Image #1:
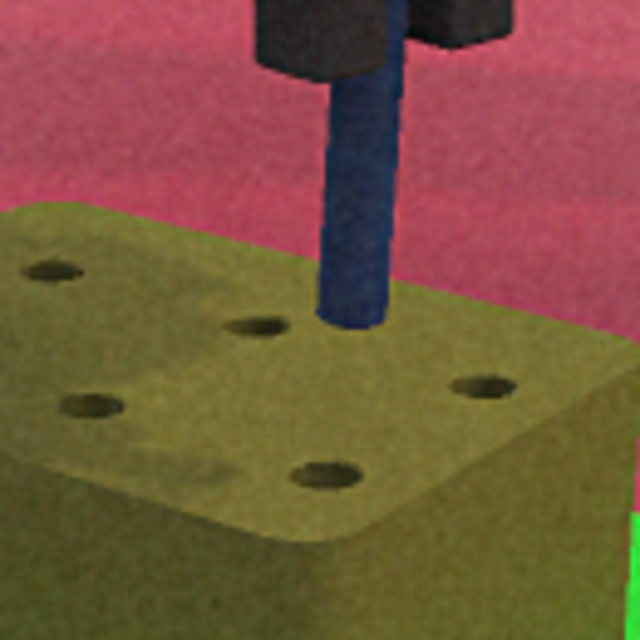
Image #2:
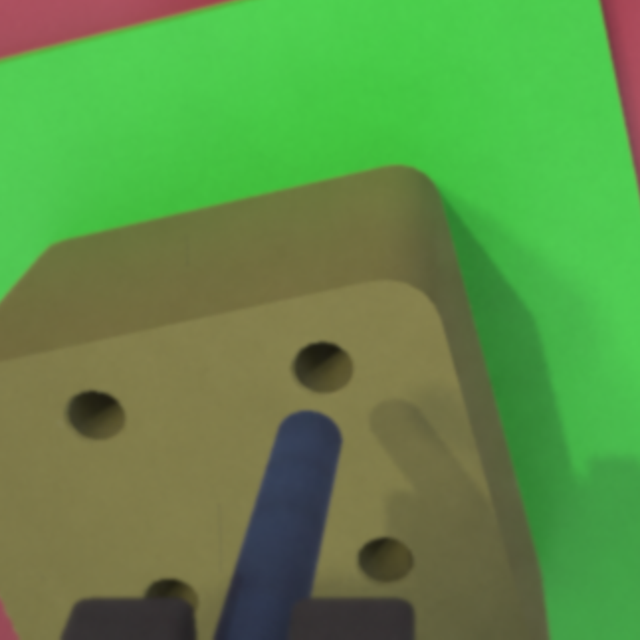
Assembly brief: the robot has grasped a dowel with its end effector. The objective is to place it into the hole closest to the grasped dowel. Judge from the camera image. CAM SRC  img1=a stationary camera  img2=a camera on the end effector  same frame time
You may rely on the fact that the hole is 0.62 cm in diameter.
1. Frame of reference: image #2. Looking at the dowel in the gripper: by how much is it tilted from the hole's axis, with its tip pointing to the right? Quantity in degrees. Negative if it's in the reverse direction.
2

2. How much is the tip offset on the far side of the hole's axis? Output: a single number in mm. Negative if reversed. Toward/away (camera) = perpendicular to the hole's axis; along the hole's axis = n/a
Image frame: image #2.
-4
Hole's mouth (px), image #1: (324, 473)
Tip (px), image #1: (351, 318)
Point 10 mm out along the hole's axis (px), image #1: (327, 362)
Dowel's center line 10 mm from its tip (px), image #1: (359, 200)
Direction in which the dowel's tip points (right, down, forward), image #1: [-0.06, 0.93, 0.37]
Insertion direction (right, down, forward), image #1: [-0.02, 0.92, 0.38]
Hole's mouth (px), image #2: (323, 369)
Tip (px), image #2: (310, 436)
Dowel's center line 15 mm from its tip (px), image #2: (275, 571)
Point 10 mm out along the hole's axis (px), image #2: (310, 433)
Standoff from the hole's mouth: 15 mm
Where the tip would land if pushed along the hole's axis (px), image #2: (329, 339)
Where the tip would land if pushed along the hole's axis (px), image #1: (346, 489)

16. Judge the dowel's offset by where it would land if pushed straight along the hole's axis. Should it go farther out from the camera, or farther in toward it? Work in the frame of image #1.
Farther out from the camera, 3 mm.
